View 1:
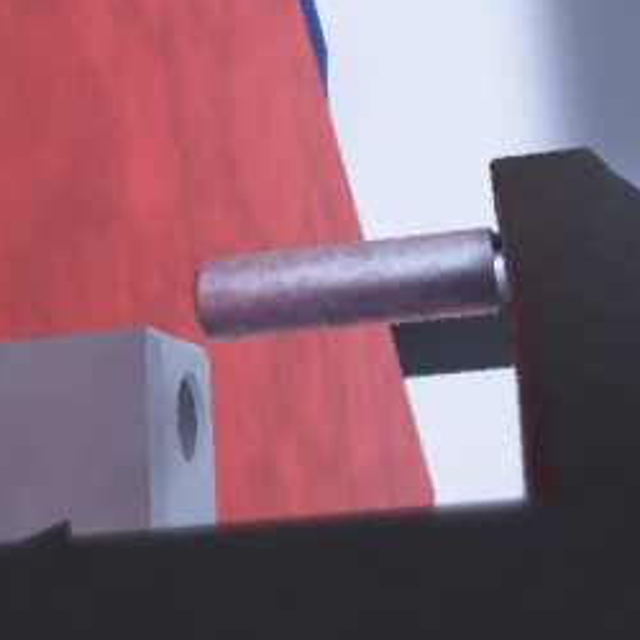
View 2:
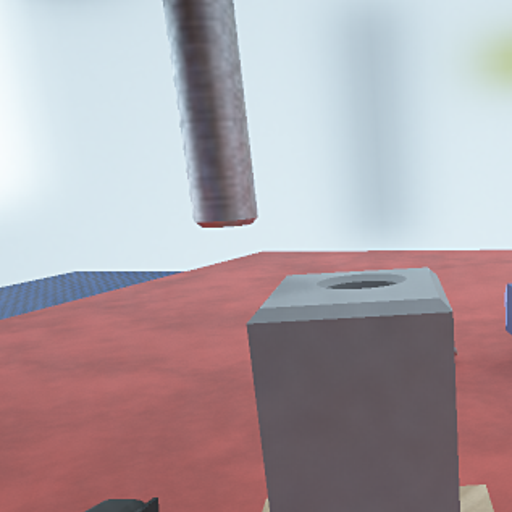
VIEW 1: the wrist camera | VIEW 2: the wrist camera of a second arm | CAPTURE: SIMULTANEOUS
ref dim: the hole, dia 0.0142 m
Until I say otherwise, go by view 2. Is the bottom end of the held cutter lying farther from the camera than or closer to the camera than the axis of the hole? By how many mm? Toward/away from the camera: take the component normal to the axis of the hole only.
Farther, 19.0 mm
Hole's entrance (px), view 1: [191, 419]
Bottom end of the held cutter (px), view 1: [202, 301]
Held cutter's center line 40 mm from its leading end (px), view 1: [468, 272]
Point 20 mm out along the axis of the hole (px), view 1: [306, 408]
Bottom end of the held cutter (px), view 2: [227, 225]
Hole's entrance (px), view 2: [361, 280]
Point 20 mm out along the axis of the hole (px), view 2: [353, 167]
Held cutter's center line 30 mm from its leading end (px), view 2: [206, 61]
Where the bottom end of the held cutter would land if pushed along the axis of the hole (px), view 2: [233, 275]
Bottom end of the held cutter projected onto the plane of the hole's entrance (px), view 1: [136, 308]

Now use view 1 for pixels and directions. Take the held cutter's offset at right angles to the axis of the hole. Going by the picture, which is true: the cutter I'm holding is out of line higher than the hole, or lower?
higher

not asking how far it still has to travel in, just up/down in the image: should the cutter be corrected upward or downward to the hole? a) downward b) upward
a

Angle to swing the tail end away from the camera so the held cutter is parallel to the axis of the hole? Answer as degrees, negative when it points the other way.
0

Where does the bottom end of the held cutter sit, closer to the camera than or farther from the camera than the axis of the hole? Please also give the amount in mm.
Closer, 24.7 mm

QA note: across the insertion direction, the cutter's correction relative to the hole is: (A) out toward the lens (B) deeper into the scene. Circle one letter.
B
